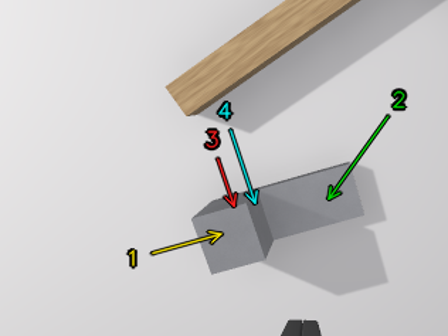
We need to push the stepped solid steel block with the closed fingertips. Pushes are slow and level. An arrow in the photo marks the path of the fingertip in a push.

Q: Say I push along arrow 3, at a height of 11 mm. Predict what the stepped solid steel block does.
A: It slides, and turns counterclockwise by about 20° (seen from above).
